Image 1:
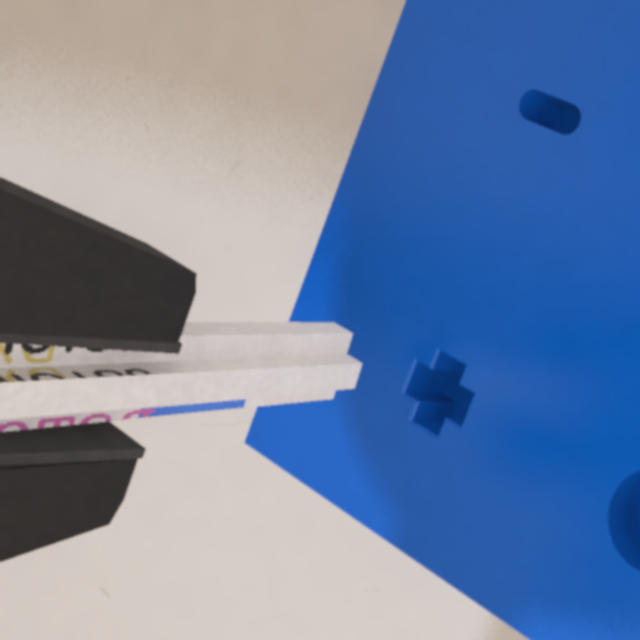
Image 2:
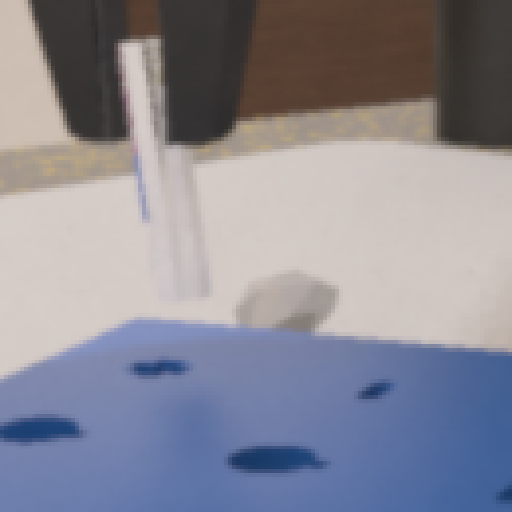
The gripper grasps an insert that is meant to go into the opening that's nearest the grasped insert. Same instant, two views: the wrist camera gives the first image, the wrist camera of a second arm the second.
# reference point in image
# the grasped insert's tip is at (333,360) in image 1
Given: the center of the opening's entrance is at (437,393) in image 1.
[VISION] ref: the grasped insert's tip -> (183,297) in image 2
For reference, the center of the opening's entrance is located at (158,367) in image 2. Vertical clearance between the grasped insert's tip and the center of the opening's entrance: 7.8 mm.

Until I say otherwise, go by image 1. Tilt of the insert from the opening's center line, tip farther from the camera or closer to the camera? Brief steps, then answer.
If it were straight, the insert would be seen about 44° from end-on
It's seen about 46° from end-on
Its back end leans 46 - 44 = 2° farther from the camera, so its tip points closer to the camera
So: closer
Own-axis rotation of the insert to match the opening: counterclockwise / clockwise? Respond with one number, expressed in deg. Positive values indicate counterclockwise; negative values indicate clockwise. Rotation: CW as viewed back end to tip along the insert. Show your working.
Across its tip, its midline runs from (323,393) to (343,327)
Matched to the opening, that would run from (323,393) to (343,327)
So it's rolled about 0°
So: 0
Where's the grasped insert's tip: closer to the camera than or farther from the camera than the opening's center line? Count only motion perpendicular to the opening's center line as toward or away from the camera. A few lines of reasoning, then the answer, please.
Image 1: tip at (333,360), opening at (437,393)
Image 2: tip at (183,297), opening at (158,367)
Let g be the gap along the axis, d the offset away from image 1's camera, and s the offset downward in image 1
s ≈ -2.9 mm
In image 1 it looks 10.4 mm out along the axis: 0.61 g + 0.79 d + 0.02 s = 10.4
In image 2 it looks 9.3 mm out along the axis: 0.96 g + 0.26 d + 0.04 s = 9.3
Solving: g = 7.9 mm, d = 7.2 mm
So: farther
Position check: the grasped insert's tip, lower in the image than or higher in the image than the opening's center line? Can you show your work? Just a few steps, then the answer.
Tip at (333,360), opening at (437,393)
Gap along the axis ≈ 7.8 mm
Pushed straight in, it lands at (385,364)
Its miss has a component of 27.1 px up in the image
Scale that way ≈ 9.23 px/mm
Offset = 27.1 / 9.23 = 2.9 mm
So: higher
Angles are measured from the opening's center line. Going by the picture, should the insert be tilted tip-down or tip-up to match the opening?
tip-down
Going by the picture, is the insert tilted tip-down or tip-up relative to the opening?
tip-up
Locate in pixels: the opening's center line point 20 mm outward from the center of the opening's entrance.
(291,390)
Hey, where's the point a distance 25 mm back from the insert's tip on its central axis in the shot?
(83,373)
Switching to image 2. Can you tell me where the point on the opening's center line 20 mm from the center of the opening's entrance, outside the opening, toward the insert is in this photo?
(148,218)
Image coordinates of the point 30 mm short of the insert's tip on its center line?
(150,70)
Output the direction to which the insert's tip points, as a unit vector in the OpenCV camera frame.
[0.11, 0.94, 0.32]
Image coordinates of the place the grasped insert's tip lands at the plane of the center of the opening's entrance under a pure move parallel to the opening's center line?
(187,353)
